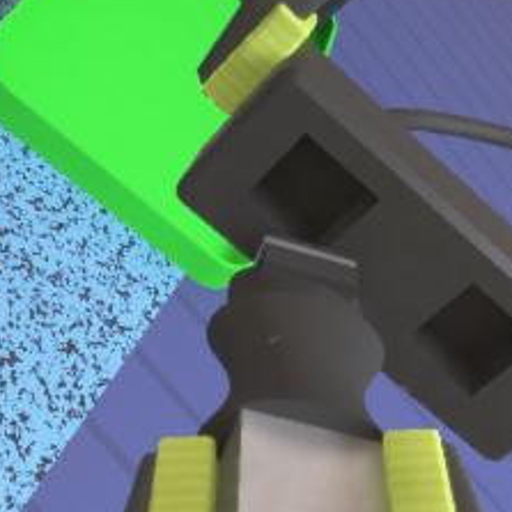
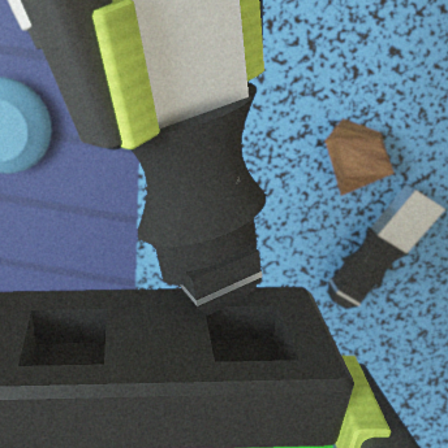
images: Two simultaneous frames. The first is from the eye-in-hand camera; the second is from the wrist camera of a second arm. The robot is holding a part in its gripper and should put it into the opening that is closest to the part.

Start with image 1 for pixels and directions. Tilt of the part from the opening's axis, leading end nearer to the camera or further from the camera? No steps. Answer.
Nearer
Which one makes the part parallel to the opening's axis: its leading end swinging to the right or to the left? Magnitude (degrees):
10.9 degrees right
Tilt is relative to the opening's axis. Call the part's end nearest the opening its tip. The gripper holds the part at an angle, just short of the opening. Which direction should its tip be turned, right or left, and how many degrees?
Right, 10.9 degrees
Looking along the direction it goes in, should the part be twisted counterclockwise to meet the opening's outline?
No.
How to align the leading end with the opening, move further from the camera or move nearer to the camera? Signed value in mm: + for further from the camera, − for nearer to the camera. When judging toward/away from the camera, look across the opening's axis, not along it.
-10.4
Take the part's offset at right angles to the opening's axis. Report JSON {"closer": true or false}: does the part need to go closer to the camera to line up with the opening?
{"closer": true}
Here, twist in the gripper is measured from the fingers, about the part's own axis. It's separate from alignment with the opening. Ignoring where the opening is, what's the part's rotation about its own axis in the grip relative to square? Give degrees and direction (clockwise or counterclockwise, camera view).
20.9° clockwise
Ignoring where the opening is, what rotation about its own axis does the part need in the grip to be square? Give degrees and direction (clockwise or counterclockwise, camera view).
20.9° counterclockwise
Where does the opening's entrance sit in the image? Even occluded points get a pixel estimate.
(309, 199)
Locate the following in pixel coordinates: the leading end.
(293, 263)
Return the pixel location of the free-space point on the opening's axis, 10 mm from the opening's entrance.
(300, 227)
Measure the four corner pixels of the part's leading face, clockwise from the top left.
(276, 233), (329, 249), (310, 292), (258, 278)
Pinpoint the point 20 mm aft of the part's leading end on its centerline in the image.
(296, 346)
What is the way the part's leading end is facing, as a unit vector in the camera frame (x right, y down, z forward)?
[-0.02, -0.54, 0.84]
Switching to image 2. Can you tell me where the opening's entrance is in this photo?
(248, 331)
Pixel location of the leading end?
(215, 295)
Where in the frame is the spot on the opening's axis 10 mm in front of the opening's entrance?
(254, 290)
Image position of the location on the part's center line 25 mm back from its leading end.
(198, 188)
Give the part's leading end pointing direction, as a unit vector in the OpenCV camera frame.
[0.20, 0.82, 0.54]
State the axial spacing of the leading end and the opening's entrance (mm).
1.8
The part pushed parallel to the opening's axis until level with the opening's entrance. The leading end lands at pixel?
(215, 301)
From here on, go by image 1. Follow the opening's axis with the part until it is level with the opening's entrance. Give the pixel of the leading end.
(295, 258)
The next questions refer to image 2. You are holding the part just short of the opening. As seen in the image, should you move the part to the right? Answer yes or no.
Yes
